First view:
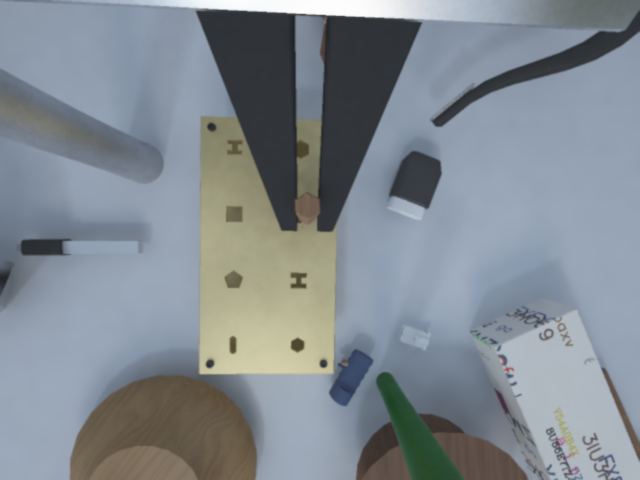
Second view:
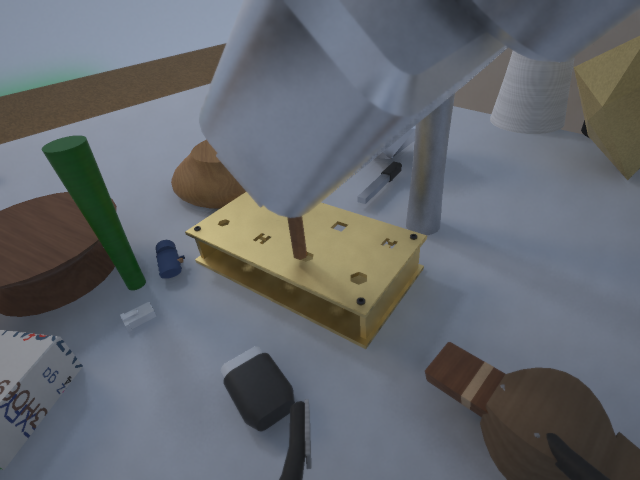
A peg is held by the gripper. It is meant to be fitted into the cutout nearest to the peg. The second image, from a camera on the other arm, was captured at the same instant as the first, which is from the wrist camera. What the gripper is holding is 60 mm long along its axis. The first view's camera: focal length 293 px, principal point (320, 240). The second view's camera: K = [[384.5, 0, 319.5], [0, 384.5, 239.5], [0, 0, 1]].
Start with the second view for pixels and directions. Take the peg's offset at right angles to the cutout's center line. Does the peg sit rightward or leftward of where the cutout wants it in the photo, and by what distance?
Leftward, 3.1 mm
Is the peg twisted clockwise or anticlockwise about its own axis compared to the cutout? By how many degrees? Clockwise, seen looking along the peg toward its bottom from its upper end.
Anticlockwise, 4°
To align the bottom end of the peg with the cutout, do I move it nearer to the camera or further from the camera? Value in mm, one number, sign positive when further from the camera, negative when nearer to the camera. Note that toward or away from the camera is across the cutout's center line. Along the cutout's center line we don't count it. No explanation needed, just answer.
2.3
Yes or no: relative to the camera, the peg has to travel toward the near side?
No
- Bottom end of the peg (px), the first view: (307, 216)
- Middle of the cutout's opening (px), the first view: (299, 215)
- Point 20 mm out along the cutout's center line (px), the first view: (298, 212)
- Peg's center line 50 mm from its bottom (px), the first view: (307, 208)
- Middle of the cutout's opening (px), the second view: (306, 256)
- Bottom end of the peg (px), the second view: (300, 255)
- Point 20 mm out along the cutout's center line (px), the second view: (302, 225)
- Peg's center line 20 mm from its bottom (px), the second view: (295, 224)
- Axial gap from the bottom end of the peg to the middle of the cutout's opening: 3.1 mm
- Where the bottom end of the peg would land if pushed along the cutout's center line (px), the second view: (301, 260)
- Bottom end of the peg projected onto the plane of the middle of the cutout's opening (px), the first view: (307, 217)
